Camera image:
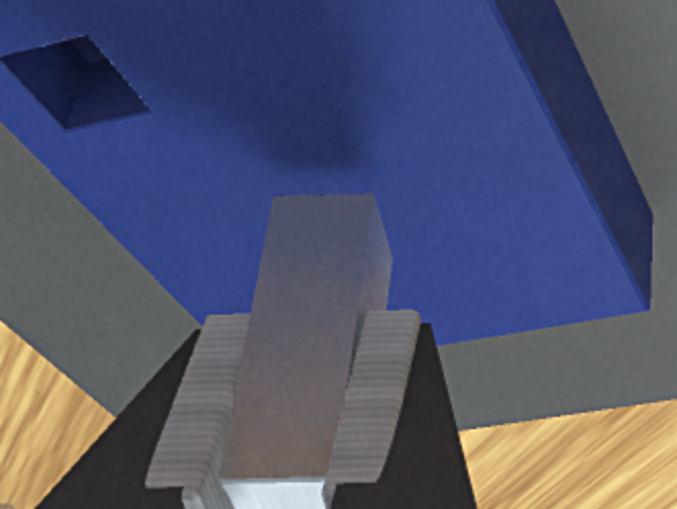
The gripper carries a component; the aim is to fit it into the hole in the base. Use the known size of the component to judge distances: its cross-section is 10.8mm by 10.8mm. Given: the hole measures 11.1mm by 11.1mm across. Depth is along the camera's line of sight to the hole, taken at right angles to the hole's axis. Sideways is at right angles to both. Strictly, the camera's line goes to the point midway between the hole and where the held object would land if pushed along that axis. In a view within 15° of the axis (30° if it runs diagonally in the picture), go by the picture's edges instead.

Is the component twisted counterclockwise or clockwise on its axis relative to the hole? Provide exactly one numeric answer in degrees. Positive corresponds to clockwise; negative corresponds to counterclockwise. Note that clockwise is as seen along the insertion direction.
16
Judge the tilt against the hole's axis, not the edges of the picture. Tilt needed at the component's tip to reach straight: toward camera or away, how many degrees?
Toward, 2°
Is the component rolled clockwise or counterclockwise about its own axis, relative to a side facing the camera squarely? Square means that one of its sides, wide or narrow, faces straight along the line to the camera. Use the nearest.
Counterclockwise
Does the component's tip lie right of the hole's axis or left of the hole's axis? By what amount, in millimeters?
29.4 mm right
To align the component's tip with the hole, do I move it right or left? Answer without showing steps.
Left
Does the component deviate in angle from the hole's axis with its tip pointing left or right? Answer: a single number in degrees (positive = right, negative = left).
-1
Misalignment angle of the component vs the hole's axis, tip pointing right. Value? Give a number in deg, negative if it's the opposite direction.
-1
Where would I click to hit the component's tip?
(335, 226)
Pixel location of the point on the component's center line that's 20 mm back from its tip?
(311, 373)
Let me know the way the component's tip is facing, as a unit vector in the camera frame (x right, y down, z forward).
[-0.01, -0.83, 0.56]
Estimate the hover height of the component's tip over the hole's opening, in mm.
9.1
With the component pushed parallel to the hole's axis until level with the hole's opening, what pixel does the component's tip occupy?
(347, 165)
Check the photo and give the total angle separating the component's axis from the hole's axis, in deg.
2
